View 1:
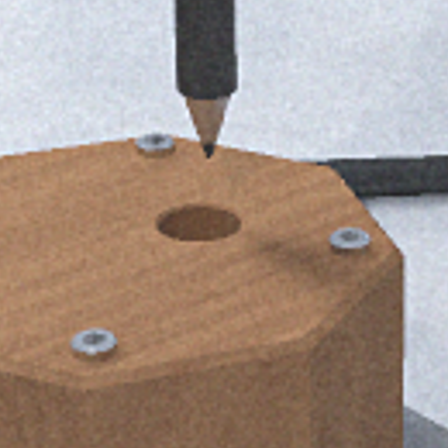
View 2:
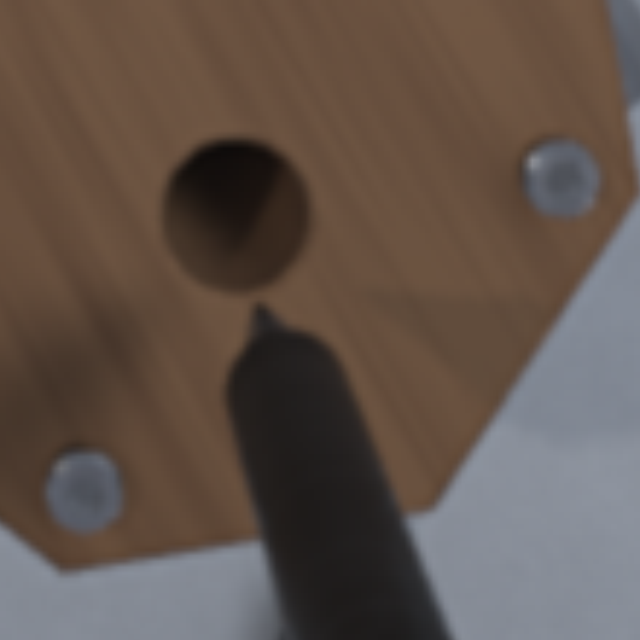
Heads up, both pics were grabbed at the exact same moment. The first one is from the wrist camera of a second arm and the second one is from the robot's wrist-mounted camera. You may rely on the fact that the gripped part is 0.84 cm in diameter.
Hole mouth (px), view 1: [200, 221]
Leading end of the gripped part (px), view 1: [208, 156]
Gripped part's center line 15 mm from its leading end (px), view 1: [206, 58]
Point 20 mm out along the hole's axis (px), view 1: [196, 93]
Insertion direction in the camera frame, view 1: [-0.04, 0.92, 0.40]
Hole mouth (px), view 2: [236, 218]
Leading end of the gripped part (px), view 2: [259, 308]
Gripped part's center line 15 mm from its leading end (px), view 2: [302, 438]
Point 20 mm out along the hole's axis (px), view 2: [285, 365]
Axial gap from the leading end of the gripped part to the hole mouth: 10.1 mm
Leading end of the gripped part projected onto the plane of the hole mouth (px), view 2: [236, 239]
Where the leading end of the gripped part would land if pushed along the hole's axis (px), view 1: [210, 220]
